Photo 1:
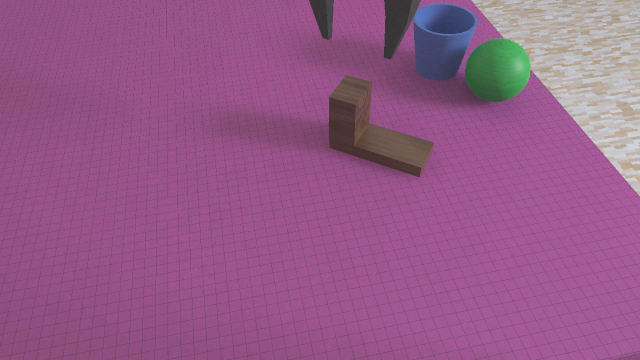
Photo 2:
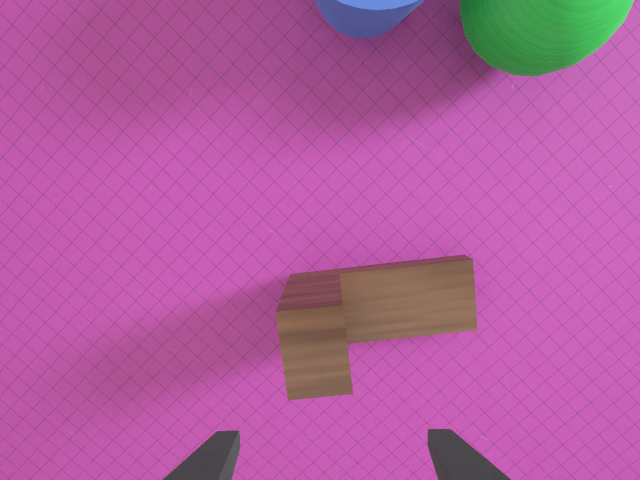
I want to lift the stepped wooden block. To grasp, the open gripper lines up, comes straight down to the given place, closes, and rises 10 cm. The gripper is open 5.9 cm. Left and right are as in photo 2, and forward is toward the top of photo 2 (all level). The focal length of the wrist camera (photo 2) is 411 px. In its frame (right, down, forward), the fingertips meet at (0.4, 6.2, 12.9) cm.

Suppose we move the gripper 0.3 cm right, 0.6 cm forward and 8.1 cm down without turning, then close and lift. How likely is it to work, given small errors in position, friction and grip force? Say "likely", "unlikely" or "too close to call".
likely

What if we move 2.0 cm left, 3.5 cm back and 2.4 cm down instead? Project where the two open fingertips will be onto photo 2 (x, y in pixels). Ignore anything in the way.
(204, 479) and (356, 478)

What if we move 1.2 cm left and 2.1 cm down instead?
(219, 401) and (380, 399)

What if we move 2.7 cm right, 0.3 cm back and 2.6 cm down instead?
(326, 402) and (483, 401)
